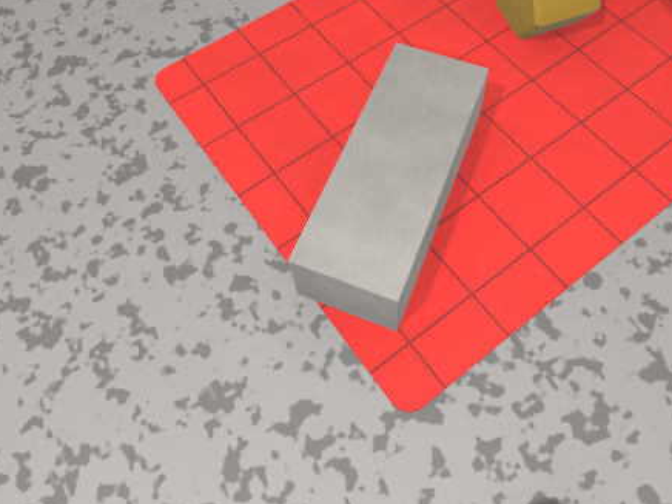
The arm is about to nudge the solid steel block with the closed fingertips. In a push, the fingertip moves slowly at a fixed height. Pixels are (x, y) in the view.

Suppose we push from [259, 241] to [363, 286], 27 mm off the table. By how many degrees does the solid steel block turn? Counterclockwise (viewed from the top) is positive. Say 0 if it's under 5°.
35
